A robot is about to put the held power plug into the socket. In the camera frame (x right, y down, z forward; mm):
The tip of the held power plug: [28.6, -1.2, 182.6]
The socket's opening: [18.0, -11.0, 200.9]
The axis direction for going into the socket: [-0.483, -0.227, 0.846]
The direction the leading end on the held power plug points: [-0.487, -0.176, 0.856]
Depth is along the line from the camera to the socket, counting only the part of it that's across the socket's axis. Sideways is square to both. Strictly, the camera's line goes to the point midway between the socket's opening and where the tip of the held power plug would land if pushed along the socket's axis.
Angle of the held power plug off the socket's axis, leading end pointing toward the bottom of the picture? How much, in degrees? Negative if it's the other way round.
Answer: 3
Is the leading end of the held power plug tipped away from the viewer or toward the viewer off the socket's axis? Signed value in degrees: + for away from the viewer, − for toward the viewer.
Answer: 1
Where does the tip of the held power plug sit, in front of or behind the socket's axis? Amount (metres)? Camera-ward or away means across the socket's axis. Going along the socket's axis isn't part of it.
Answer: behind, 0.0013 m
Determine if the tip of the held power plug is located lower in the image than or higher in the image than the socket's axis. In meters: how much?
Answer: lower, 0.0046 m
